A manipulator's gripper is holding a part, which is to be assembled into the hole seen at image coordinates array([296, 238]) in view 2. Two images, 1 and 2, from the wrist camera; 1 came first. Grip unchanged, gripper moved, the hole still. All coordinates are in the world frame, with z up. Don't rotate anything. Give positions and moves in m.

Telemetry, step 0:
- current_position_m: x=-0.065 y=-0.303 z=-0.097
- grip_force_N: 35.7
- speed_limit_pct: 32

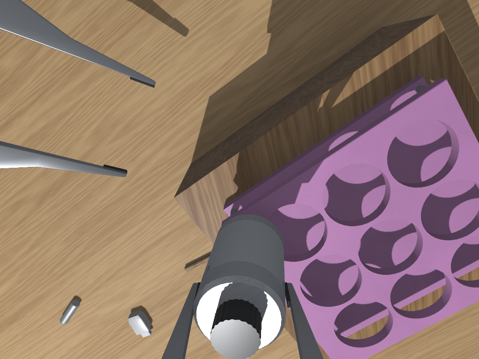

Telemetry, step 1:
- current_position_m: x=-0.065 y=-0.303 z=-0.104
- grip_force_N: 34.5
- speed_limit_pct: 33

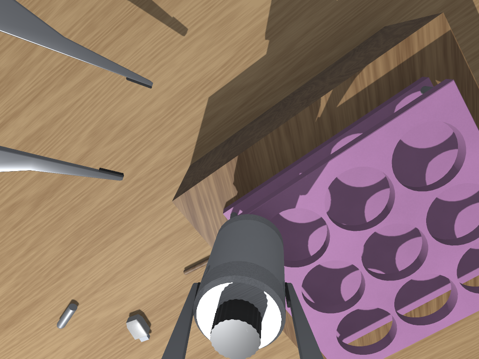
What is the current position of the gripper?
x=-0.065 y=-0.303 z=-0.104
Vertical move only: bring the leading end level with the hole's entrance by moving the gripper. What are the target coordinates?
x=-0.065 y=-0.303 z=-0.109
